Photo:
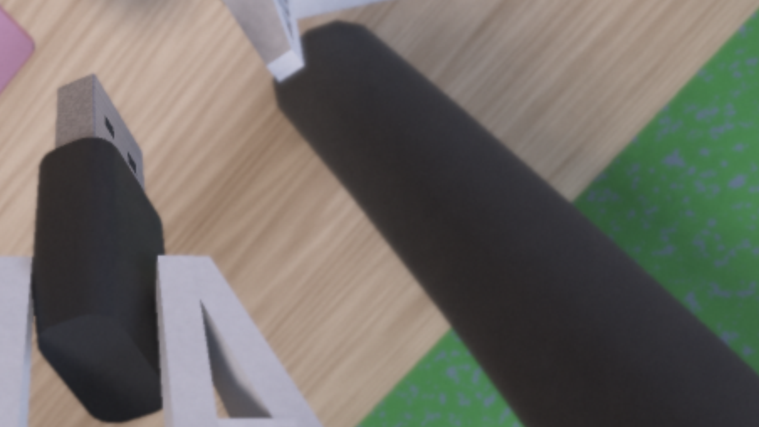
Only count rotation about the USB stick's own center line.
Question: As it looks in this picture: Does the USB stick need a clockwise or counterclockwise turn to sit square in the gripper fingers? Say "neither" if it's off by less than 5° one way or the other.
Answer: Clockwise
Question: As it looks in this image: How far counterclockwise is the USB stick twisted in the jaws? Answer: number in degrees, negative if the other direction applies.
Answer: 27
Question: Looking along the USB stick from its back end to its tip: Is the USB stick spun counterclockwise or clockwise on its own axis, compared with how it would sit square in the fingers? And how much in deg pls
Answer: 27° counterclockwise
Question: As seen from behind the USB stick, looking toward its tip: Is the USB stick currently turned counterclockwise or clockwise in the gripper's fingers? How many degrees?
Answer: 27° counterclockwise
